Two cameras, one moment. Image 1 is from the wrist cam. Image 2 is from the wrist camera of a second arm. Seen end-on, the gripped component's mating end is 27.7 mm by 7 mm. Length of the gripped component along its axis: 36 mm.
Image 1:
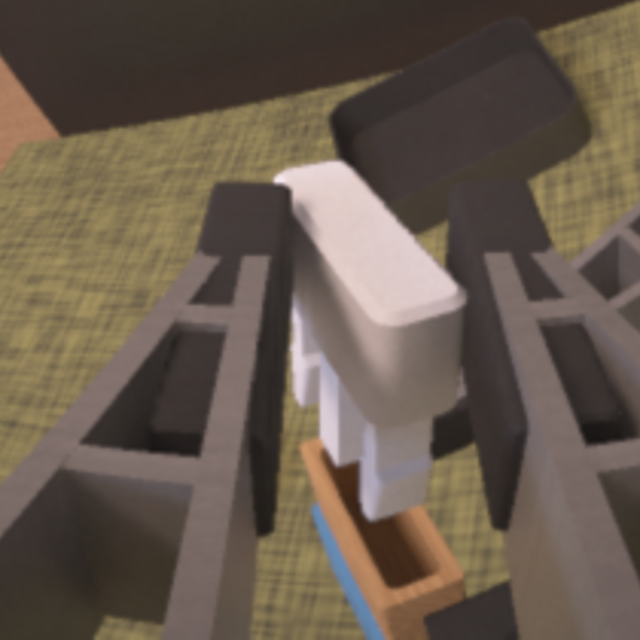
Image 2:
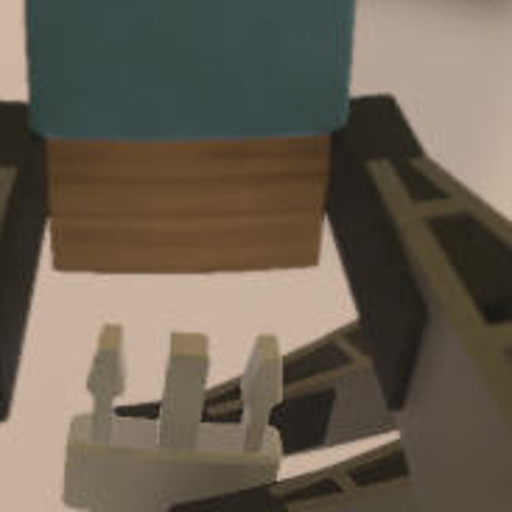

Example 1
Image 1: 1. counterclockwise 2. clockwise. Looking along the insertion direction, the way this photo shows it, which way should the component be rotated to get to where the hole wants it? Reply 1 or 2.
2
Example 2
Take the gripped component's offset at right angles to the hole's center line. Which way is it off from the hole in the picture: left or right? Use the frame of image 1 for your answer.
Left
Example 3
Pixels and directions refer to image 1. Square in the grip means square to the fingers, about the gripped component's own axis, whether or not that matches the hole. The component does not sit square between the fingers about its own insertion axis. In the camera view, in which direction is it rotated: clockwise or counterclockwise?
Counterclockwise
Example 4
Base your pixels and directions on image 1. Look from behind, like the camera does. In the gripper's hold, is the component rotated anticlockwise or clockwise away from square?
It's rotated anticlockwise by 22 degrees.
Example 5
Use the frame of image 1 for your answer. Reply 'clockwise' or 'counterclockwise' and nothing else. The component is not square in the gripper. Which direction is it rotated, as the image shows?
counterclockwise
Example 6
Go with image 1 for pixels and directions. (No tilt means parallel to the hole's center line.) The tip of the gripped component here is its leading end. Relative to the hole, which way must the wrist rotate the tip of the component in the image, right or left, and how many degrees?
Right, 9 degrees
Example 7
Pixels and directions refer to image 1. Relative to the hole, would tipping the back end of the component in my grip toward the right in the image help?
No
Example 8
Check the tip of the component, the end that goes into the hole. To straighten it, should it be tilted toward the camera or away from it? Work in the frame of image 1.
Away from it
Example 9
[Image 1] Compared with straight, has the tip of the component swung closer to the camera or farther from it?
closer
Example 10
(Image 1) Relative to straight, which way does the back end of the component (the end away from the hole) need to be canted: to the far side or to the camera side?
Camera side
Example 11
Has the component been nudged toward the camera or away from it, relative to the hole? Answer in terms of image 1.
Toward it
